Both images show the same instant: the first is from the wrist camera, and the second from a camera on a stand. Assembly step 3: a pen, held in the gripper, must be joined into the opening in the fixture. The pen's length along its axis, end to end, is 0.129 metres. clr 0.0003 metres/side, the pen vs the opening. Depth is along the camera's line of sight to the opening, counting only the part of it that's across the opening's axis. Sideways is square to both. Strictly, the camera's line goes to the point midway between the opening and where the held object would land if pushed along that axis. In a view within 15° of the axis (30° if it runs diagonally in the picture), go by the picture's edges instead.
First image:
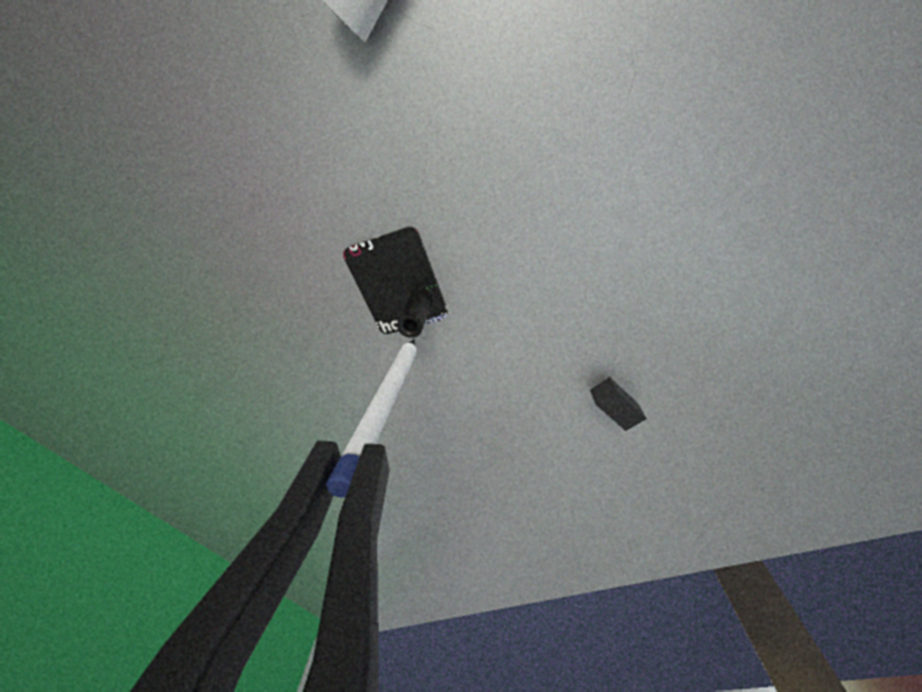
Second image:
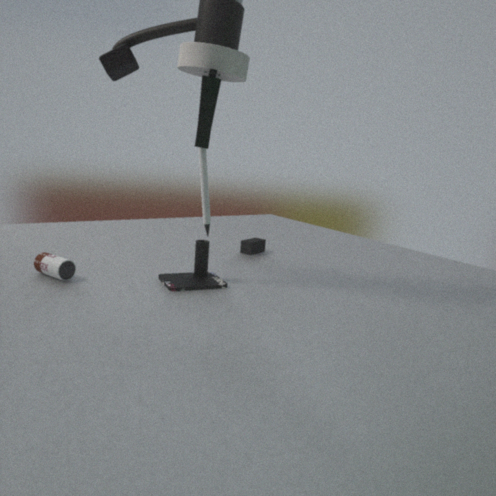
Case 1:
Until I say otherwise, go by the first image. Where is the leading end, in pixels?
(414, 339)

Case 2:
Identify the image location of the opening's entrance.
(409, 326)

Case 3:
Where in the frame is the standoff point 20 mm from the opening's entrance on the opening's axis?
(403, 341)

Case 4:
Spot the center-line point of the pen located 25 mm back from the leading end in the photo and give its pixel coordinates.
(406, 354)

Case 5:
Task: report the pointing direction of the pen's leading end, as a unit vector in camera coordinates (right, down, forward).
[0.07, -0.41, 0.91]

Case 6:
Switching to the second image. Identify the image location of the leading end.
(207, 236)

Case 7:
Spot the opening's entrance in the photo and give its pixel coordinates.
(202, 241)

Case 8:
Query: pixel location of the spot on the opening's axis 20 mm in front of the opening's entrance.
(203, 226)

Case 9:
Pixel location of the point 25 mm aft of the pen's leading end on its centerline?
(206, 218)

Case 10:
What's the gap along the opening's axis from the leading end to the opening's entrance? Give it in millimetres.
5 mm

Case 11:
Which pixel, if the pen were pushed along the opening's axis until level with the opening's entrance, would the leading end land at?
(207, 240)

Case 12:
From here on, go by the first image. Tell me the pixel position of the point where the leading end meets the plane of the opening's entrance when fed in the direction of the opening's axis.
(416, 335)

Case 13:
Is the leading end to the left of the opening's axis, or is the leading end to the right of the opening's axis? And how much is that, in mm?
6 mm right

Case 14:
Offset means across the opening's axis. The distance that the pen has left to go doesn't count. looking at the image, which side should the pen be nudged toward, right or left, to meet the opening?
left

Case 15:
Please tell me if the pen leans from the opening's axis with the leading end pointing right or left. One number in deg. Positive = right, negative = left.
2.8

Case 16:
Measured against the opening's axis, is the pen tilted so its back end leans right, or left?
Left

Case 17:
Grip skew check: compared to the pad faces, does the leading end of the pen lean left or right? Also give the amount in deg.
0.3 deg right

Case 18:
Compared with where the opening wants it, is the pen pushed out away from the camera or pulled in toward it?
Pushed out

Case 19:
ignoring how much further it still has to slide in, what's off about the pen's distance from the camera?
it's too far

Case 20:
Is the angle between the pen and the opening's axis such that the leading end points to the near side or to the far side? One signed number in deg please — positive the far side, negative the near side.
6.4

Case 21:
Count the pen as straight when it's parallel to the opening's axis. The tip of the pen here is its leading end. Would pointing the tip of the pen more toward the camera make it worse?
No

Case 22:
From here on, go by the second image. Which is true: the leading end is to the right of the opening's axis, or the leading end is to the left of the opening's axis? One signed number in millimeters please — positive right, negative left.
7

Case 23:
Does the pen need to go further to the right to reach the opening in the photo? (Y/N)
N
